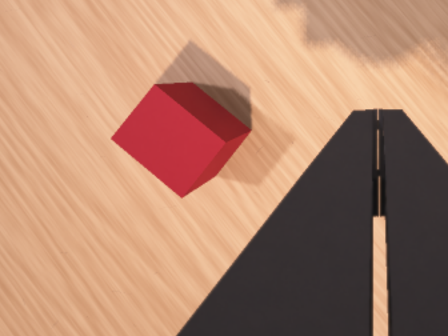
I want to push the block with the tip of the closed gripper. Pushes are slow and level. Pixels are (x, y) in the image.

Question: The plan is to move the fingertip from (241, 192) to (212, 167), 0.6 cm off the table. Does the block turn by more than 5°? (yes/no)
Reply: yes
